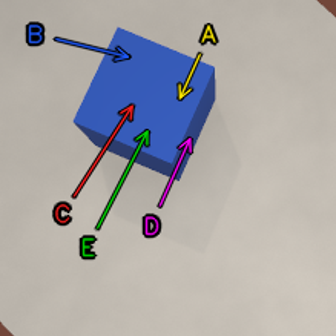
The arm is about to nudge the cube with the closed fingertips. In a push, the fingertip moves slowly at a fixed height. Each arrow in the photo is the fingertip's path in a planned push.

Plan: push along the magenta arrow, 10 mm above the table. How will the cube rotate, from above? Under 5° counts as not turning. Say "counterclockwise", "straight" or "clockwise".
counterclockwise
